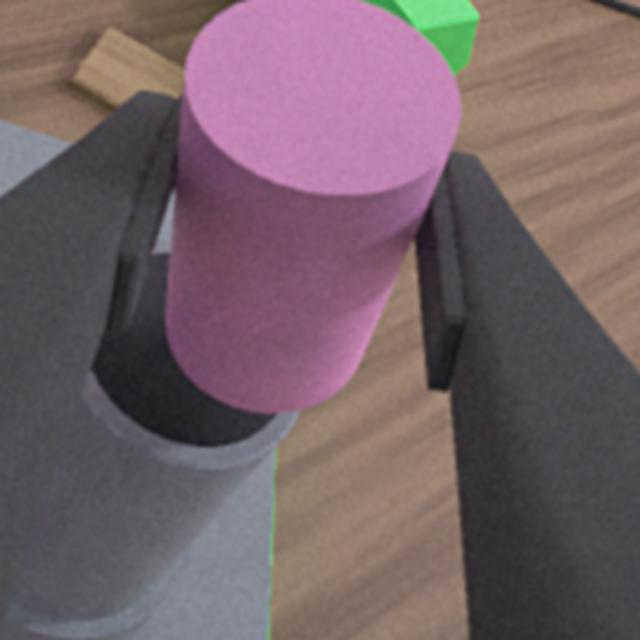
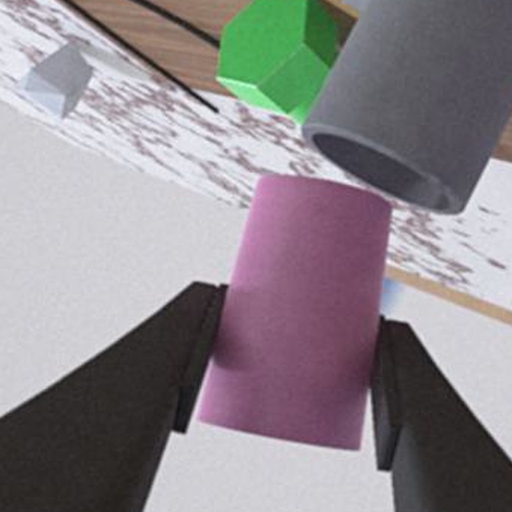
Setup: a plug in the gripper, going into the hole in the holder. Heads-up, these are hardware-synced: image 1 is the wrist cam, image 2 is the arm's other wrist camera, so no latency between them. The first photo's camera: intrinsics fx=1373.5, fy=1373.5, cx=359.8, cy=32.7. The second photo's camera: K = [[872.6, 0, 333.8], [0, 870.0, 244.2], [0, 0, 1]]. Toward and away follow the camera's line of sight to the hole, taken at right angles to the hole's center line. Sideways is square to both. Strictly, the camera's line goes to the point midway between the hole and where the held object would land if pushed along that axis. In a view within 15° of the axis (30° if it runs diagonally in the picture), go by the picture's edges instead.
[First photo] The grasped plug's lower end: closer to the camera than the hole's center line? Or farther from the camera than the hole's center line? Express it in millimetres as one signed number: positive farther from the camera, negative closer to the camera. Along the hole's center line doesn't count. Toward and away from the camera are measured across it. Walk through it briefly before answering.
The first photo: tip at (266, 323), hole at (189, 345)
The second photo: tip at (324, 195), hole at (380, 172)
Let g be the gap along the axis, d the offset away from the first photo's camera, and s the offset to the right in the first photo
s ≈ 5.2 mm
In the first photo it looks 6.5 mm out along the axis: 0.63 g + 0.77 d - 0.02 s = 6.5
In the second photo it looks 7.0 mm out along the axis: 0.98 g + 0.2 d - 0.08 s = 7.0
Solving: g = 7.0 mm, d = 2.9 mm
Final answer: +2.9

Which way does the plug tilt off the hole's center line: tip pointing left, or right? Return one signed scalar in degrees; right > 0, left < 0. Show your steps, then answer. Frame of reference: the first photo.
Tip at (266, 323)
30 mm back along its center line: (313, 134)
If it were straight, that would be at (401, 148)
The difference has a component of 79.0 px left
At about 10.92 px/mm, that's 79.0 / 10.92 = 7.2 mm
Its back end leans asin(7.2 / 30) = 14° that way, so its tip points right
Final answer: +14

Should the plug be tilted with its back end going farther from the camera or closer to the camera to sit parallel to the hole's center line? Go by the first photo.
farther
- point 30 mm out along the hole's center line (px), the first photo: (311, 175)
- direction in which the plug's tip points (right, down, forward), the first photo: [-0.19, 0.71, 0.68]
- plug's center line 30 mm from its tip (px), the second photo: (286, 390)
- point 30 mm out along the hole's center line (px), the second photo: (289, 347)
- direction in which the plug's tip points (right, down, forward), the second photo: [0.19, -0.97, 0.17]
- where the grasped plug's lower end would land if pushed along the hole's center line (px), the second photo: (345, 155)
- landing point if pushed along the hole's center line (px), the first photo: (239, 358)

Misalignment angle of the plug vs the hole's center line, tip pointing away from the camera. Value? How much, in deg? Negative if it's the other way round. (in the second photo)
+3
